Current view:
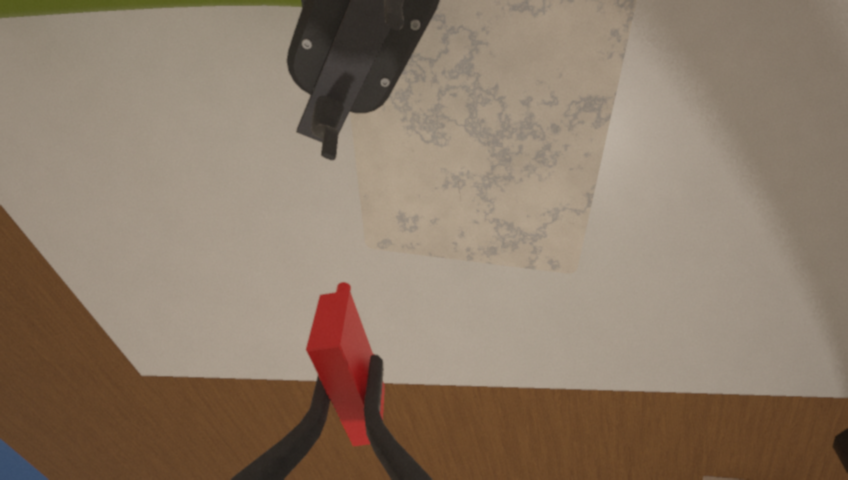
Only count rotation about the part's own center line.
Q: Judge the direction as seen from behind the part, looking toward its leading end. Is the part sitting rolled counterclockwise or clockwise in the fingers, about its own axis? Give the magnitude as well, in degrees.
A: 11° counterclockwise
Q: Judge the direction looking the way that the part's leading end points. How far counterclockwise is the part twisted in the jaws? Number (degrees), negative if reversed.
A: 11
